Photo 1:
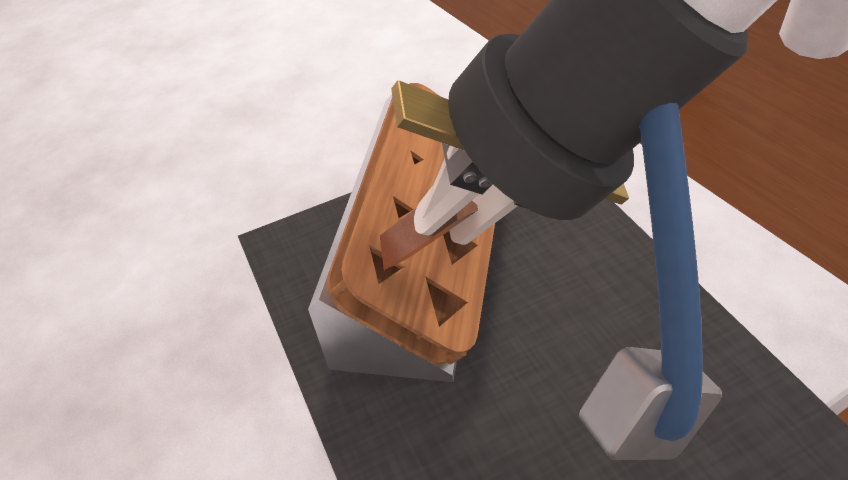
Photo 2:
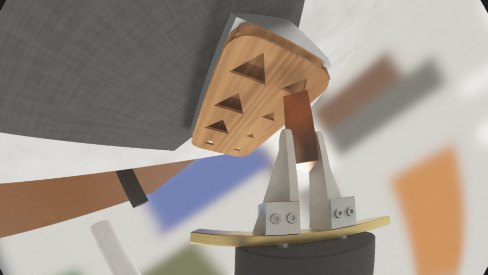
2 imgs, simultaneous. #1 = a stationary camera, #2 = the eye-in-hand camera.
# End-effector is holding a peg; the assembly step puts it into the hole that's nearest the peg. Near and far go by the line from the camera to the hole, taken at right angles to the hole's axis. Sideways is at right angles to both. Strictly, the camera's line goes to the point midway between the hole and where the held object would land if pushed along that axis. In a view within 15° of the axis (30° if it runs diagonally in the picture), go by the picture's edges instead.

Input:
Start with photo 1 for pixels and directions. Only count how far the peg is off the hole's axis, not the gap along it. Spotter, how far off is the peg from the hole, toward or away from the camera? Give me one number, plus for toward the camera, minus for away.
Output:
-2 mm

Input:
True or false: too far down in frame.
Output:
False

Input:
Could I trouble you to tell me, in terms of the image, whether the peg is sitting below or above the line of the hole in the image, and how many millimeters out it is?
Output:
Above, 2 mm

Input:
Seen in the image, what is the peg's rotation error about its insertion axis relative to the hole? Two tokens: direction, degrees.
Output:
clockwise 5

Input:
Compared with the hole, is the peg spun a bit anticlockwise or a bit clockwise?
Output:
clockwise

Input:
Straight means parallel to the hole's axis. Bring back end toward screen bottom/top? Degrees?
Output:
Toward screen top, 4°

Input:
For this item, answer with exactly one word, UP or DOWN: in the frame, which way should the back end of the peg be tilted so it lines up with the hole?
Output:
UP
